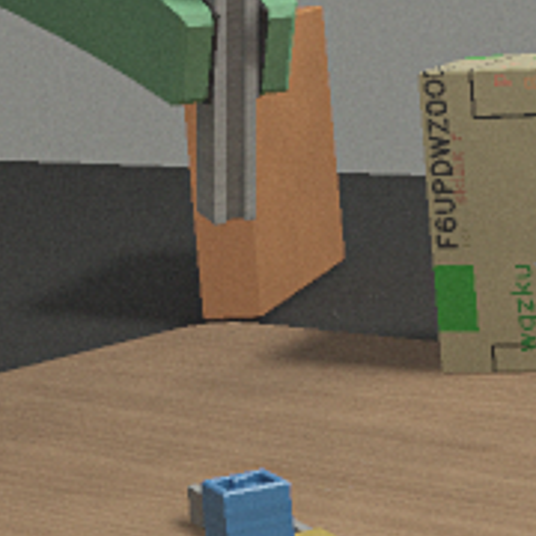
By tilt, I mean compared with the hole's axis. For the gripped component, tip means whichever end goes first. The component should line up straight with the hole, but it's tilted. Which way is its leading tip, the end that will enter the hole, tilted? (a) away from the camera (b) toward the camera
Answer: a

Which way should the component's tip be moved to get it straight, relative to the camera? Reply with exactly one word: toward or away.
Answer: toward

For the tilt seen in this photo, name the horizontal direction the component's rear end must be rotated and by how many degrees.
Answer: Left, 5°

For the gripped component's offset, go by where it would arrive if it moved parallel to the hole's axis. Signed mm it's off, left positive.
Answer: -1 mm

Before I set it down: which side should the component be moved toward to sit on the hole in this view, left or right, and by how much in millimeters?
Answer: Left, 1 millimeter

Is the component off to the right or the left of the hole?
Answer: It's off to the right.
